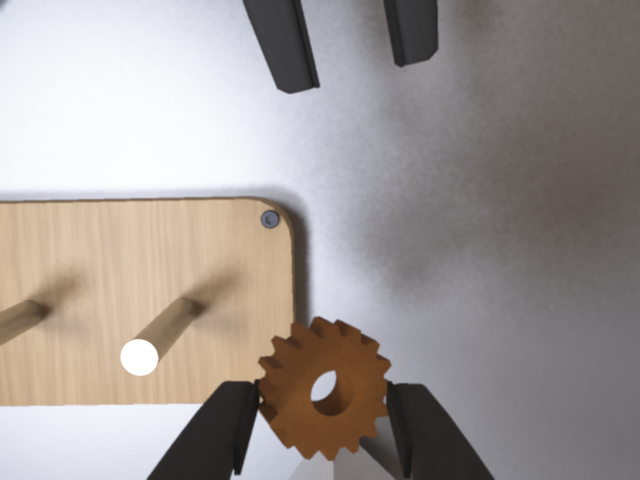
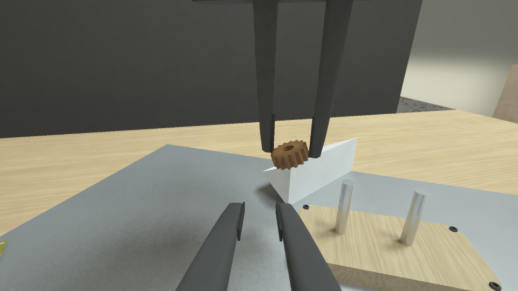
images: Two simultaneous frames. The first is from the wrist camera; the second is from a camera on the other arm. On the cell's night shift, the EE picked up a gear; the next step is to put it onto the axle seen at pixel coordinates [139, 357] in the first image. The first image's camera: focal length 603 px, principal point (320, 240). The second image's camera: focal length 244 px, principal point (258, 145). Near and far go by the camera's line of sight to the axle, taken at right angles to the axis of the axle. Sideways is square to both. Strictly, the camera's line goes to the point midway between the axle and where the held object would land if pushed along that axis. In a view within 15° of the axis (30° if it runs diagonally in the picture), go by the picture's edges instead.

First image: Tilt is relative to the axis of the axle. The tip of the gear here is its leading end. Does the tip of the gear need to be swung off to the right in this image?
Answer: Yes.

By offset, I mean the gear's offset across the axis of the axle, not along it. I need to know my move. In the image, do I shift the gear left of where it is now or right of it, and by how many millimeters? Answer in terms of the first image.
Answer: Left of it, 34 mm

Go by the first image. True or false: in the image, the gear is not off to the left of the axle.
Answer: True

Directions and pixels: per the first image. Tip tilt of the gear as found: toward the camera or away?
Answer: As found, the tip is tilted 12.8° away from the camera.
